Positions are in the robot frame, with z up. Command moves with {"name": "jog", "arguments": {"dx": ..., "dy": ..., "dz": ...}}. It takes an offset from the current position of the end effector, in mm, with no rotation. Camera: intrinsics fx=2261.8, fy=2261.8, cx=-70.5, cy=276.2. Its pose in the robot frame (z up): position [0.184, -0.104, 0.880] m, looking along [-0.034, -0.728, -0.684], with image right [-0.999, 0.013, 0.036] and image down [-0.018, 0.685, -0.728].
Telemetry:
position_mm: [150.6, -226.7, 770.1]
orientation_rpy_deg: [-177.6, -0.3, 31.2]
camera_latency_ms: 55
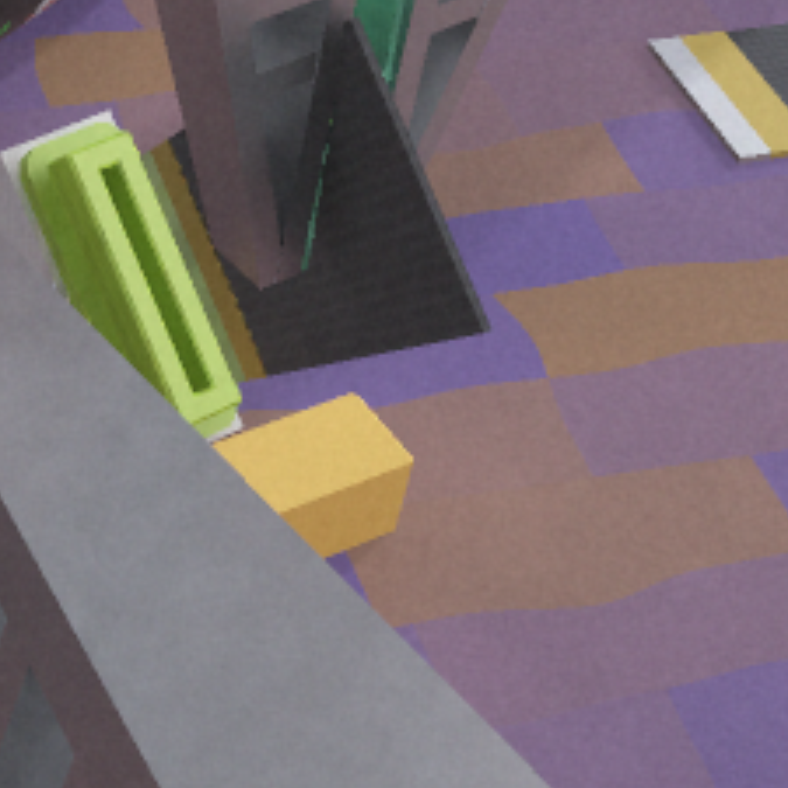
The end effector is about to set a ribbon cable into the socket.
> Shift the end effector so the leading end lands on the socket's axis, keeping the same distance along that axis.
{"name": "jog", "arguments": {"dx": -2.4, "dy": -1.7, "dz": 0.1}}
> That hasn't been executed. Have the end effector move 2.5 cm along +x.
{"name": "jog", "arguments": {"dx": 25.0, "dy": 0.0, "dz": 0.0}}
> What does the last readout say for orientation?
[-177.6, -0.3, 31.2]
